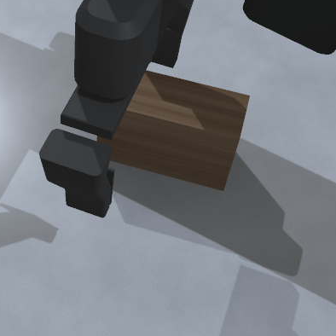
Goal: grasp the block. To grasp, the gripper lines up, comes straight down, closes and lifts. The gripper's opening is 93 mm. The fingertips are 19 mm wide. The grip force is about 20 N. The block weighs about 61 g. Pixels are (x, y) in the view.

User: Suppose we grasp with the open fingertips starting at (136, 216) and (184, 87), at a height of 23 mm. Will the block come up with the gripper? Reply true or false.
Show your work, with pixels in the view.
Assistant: Way in: clear.
The fingers overlap it by 22 mm from their tips.
Width at the pads: 30 mm
Once gripped, the pads press on it head-on.
Weight: about 61 g
Center of mass: (170, 127), 1 mm horizontally from the middle of where it's gripped
The pads can hold that.
Answer: true
